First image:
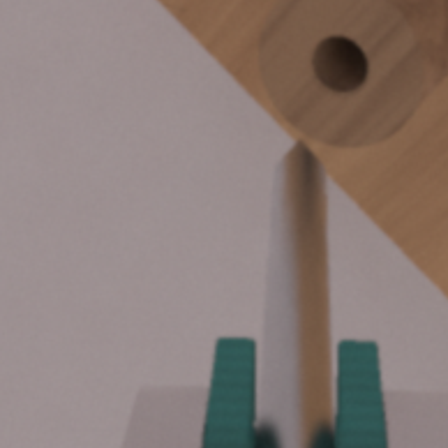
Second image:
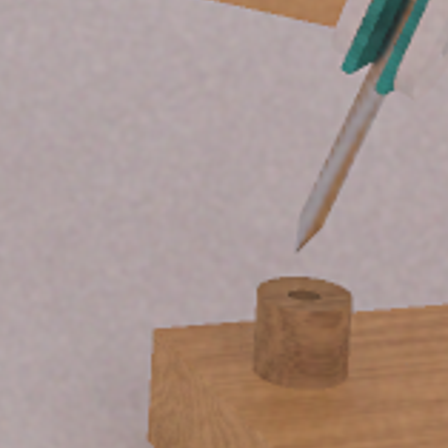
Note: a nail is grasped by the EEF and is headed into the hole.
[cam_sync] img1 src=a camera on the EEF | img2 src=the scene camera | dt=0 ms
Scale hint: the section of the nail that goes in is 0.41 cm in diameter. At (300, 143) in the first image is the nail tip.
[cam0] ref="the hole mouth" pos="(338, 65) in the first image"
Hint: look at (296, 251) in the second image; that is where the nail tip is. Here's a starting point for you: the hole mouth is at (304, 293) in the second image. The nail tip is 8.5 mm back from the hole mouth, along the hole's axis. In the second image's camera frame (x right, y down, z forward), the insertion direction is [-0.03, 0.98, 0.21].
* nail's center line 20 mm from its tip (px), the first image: (298, 272)
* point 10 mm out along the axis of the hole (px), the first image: (295, 102)
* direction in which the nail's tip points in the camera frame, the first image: [0.02, -0.30, 0.96]
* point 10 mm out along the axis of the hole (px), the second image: (308, 235)
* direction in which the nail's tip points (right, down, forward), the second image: [-0.31, 0.85, 0.42]
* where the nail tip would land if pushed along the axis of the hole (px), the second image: (293, 301)
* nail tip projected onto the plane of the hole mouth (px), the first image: (336, 108)

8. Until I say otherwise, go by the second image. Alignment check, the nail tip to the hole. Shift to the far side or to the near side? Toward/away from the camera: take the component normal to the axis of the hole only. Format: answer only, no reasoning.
far side

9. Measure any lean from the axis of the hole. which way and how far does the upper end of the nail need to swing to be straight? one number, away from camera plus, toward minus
+11°

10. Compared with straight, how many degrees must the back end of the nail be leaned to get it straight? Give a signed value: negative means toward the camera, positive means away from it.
+11°

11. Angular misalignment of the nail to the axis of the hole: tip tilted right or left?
left

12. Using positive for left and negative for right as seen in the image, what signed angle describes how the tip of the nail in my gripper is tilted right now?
19°

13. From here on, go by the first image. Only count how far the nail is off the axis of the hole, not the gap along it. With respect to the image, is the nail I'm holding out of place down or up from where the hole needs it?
down

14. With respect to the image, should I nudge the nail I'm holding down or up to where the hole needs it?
up
